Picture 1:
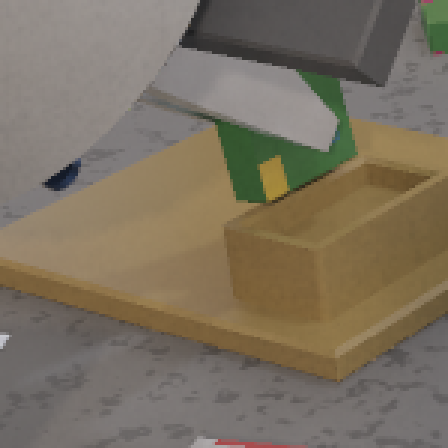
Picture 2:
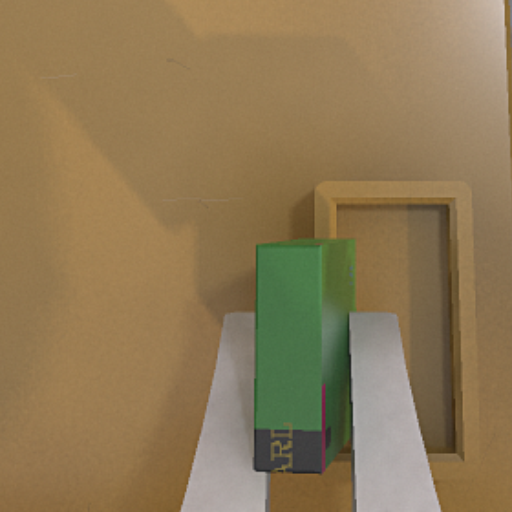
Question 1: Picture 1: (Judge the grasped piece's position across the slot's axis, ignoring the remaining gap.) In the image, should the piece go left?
No

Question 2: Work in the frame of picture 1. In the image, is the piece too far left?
Yes

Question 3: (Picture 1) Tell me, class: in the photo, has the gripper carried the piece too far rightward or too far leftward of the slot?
It has carried it too far leftward.

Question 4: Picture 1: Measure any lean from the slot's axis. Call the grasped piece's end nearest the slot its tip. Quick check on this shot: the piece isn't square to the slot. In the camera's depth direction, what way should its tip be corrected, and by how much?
Away from the camera, 7°

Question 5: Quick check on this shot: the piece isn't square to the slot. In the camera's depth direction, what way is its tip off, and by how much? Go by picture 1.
Toward the camera, 7°

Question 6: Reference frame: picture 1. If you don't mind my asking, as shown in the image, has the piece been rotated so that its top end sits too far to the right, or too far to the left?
Its top end sits 7° too far to the left.

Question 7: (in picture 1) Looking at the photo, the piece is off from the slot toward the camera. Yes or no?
No

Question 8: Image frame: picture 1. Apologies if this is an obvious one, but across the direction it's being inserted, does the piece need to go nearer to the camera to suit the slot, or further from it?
nearer
